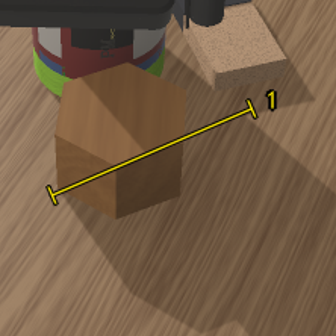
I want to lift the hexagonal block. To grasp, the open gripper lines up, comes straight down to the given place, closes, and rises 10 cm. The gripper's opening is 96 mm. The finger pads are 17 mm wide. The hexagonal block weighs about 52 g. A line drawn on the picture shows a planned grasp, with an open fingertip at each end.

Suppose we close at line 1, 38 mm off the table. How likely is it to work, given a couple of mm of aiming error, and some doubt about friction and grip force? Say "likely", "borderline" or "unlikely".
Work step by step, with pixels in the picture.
Open fingertips: [52, 195] and [251, 108]
Way in: clear.
Between the pads: nothing. They close 3 mm short of it.
Answer: unlikely
